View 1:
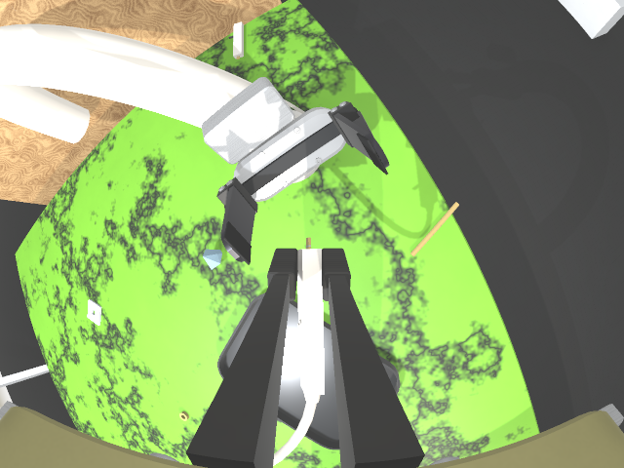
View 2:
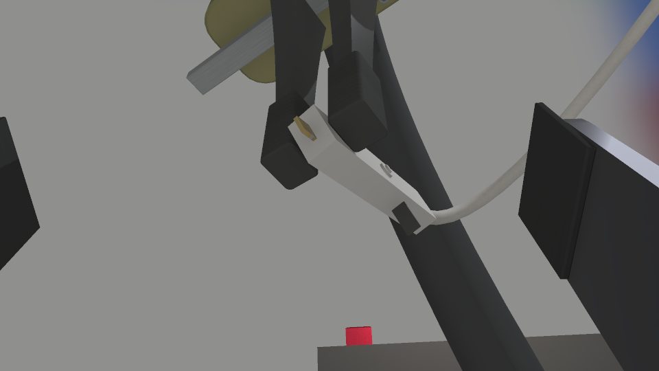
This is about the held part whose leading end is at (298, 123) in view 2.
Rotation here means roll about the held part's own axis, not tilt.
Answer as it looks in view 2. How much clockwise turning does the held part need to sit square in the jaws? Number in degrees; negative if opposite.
13

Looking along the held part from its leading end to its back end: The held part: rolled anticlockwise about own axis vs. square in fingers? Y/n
Yes

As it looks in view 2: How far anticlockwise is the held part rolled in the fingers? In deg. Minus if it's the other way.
13

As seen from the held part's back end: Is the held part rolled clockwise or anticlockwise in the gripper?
Clockwise
